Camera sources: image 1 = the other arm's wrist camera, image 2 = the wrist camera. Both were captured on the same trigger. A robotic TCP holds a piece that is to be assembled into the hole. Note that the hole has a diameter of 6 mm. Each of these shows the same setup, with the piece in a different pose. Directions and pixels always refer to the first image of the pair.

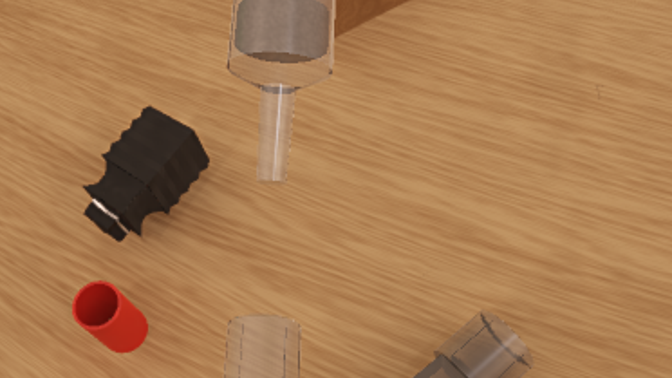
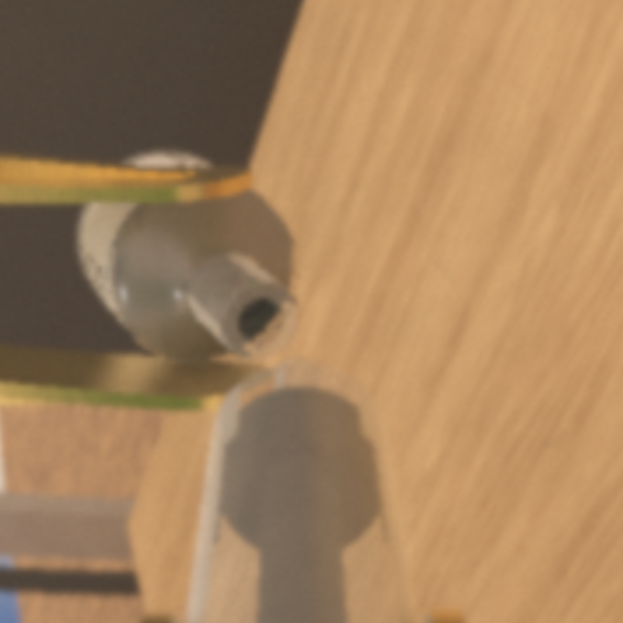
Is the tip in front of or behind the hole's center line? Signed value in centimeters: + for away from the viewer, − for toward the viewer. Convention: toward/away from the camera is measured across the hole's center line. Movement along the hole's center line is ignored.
-0.3
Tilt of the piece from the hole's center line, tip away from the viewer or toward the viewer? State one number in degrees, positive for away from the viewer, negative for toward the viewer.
+19
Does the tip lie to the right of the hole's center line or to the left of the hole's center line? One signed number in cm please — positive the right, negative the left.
0.0
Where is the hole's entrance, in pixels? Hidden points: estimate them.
[264, 324]

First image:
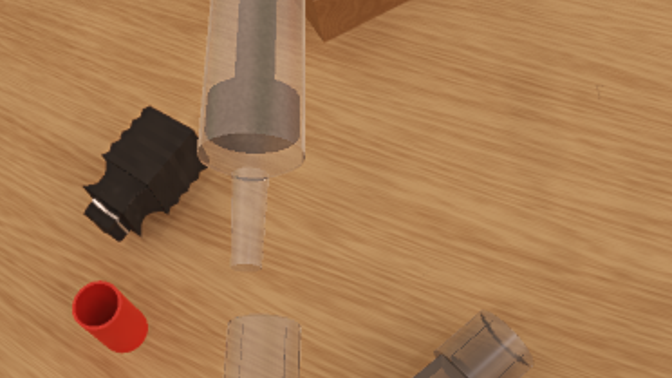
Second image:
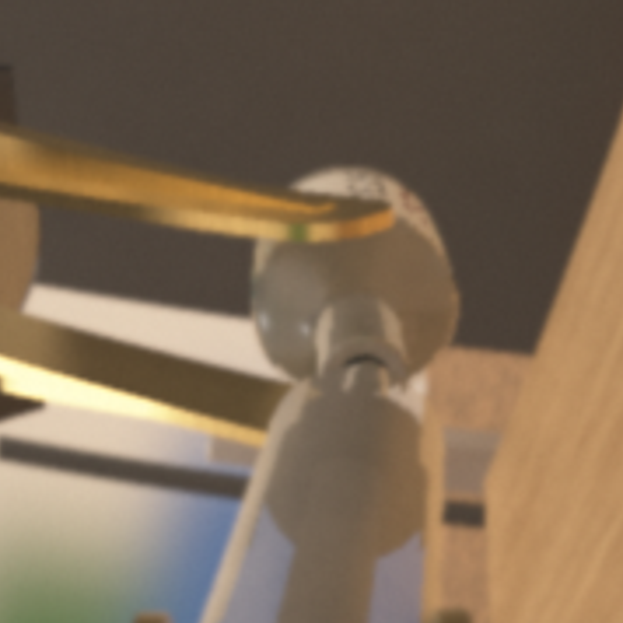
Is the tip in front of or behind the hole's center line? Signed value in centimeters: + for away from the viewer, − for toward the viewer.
0.0
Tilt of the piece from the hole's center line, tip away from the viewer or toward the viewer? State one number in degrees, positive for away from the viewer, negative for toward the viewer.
+6
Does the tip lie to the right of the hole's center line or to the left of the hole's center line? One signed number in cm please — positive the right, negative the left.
-0.3
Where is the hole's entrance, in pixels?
[264, 324]

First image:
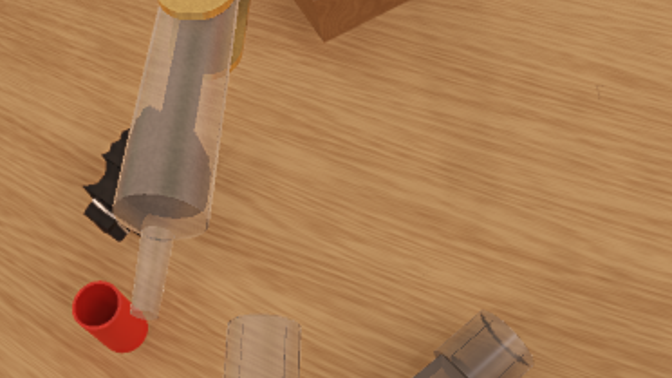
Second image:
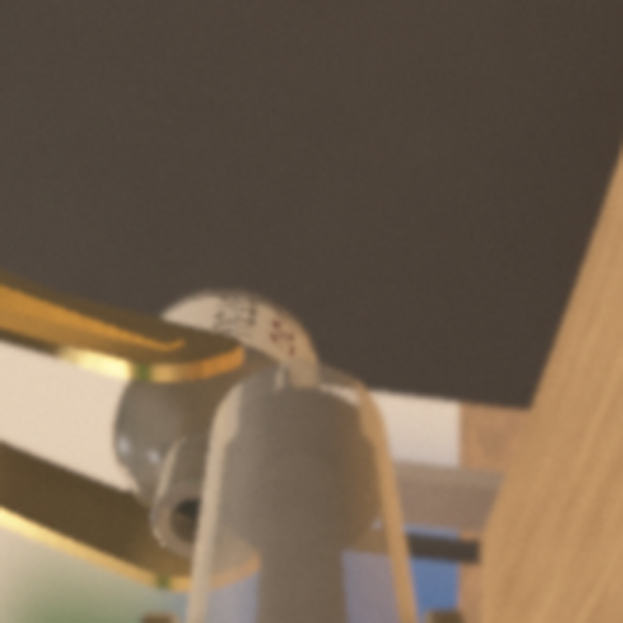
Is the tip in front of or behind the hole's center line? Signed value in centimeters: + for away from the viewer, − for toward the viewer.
+1.5
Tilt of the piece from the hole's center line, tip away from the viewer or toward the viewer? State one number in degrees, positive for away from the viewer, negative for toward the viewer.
-1
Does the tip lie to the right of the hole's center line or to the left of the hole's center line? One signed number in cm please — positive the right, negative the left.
-1.8
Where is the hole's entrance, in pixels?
[264, 324]
